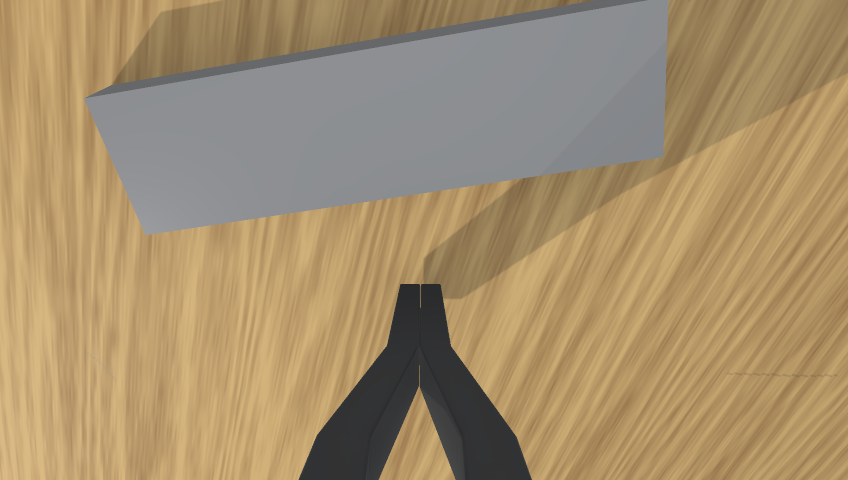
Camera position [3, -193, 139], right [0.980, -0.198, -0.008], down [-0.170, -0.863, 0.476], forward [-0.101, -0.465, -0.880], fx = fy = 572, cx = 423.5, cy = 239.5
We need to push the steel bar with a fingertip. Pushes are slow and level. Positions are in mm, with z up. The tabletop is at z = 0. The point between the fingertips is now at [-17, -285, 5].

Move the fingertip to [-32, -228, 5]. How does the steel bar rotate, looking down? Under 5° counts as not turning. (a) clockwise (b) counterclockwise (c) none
a

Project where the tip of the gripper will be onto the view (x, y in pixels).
[310, 123]

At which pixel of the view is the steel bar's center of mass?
[381, 120]

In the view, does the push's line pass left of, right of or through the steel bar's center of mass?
Left of it

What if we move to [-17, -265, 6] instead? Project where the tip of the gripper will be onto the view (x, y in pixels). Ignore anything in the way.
[405, 248]

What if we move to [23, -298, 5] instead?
[566, 319]
